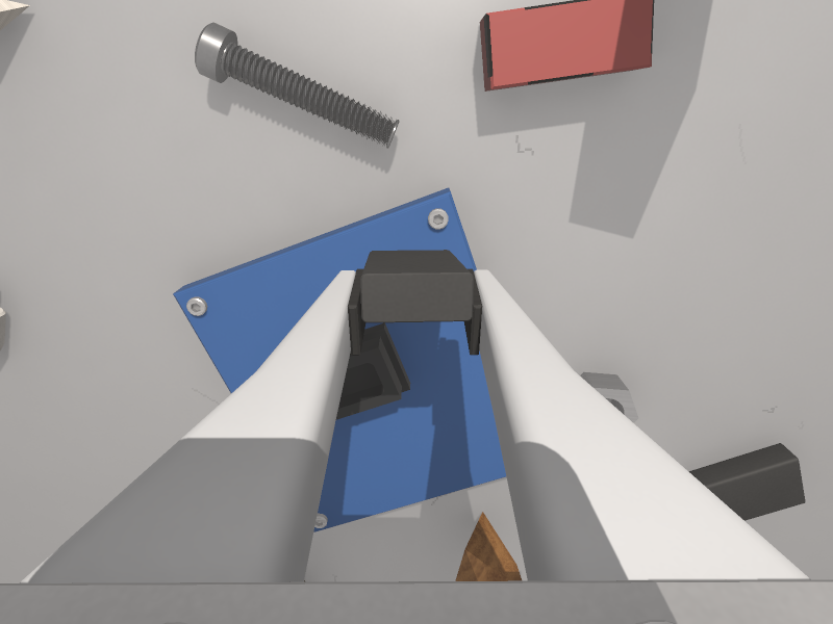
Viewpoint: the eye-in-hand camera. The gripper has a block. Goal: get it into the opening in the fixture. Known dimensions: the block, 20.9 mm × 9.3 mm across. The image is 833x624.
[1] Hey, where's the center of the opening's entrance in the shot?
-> (342, 389)
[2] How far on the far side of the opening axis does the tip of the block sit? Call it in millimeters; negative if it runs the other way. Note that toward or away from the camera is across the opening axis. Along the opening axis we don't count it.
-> -39.2
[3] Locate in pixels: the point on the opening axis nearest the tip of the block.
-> (341, 391)
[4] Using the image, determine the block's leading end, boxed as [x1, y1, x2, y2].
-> [368, 249, 451, 287]
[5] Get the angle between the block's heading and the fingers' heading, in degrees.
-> 15 degrees
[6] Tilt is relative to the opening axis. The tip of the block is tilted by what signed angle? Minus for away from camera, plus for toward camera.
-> -8°
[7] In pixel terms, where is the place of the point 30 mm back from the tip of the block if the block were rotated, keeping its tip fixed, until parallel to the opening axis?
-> (409, 312)
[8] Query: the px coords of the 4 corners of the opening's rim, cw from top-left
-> (297, 385), (371, 361), (386, 393), (314, 416)
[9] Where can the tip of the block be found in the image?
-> (410, 268)
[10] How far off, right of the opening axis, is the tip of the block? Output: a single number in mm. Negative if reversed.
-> 12.2
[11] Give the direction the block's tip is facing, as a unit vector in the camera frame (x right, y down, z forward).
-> [-0.05, -0.24, 0.97]
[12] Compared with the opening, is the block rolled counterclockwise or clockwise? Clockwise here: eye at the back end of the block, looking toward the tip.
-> Clockwise
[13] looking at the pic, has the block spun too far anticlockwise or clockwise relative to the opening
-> clockwise
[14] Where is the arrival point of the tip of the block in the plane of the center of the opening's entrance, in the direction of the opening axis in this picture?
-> (410, 267)
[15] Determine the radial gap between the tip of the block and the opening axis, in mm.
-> 41.0 mm
